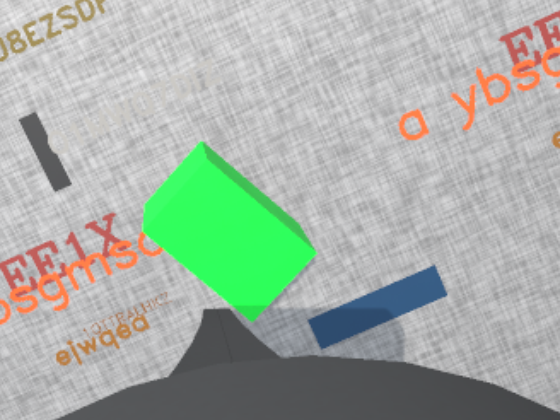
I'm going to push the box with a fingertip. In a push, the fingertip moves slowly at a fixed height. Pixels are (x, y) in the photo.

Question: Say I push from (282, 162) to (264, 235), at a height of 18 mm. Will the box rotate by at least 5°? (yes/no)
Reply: yes
